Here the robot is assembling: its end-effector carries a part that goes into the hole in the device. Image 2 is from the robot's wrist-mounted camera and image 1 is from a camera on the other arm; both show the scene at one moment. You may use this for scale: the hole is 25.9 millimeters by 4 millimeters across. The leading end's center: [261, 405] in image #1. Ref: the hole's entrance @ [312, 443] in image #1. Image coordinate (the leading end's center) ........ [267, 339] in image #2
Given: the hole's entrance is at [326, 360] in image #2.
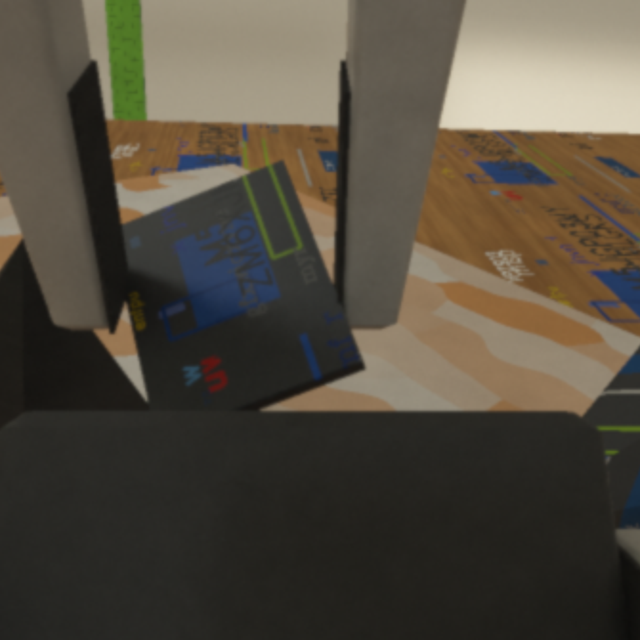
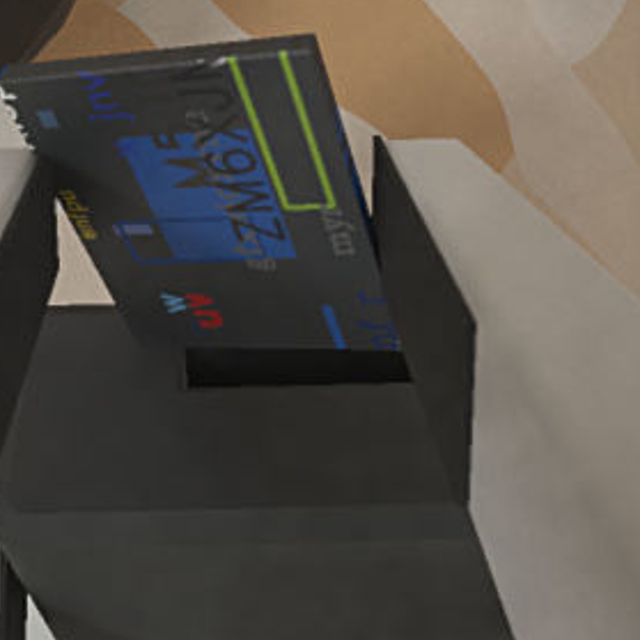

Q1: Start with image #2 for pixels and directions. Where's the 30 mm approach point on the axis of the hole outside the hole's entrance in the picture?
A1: [359, 169]
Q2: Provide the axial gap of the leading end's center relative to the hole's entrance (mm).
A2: 4 mm
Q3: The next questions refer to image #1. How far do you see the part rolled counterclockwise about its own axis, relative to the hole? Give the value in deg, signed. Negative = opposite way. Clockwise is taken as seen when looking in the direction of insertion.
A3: -12
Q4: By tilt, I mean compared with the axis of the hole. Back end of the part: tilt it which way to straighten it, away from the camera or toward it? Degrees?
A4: Toward the camera, 13°
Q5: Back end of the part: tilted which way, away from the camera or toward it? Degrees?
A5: Away from the camera, 13°
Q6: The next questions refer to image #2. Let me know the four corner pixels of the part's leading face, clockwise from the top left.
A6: [145, 328], [405, 329], [404, 351], [139, 348]
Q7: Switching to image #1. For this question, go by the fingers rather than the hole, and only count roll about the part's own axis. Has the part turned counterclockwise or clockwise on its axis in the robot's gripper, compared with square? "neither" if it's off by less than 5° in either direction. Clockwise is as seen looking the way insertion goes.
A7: Clockwise
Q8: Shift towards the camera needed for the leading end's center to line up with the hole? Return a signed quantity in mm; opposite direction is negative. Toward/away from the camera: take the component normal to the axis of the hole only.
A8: 0
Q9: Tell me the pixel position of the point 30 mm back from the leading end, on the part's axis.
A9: [201, 209]
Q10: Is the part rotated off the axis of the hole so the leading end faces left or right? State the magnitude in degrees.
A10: Right, 16°
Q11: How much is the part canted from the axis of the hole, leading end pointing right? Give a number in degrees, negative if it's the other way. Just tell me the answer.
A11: 16
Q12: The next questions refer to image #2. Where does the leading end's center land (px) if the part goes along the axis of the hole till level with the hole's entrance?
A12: [265, 360]
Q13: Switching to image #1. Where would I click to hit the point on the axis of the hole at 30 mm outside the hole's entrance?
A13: [311, 199]
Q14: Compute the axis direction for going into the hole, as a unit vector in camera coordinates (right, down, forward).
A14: [0.00, 0.94, -0.33]
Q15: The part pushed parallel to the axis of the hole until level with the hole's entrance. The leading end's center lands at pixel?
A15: [261, 444]
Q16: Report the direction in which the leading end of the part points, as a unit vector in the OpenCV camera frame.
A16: [0.28, 0.82, -0.50]
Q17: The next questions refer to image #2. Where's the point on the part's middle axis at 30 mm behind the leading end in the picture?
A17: [155, 79]
